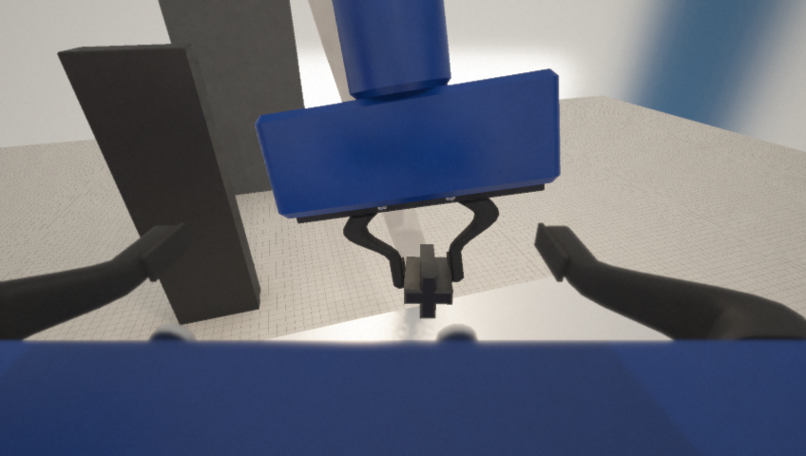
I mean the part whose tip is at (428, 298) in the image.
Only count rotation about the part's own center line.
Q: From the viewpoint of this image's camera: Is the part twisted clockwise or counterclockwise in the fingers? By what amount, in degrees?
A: clockwise, 9 degrees
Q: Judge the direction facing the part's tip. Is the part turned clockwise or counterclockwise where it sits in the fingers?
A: clockwise
